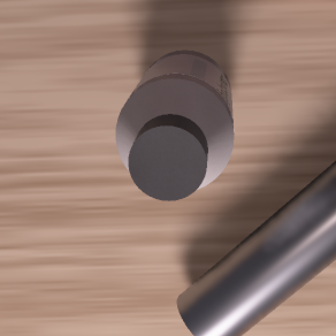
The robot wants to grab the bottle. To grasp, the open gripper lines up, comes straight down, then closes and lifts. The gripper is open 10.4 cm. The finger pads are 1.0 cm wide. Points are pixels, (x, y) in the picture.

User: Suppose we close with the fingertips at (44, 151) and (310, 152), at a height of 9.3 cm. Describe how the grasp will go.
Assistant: It's held firmly, and lifts cleanly.
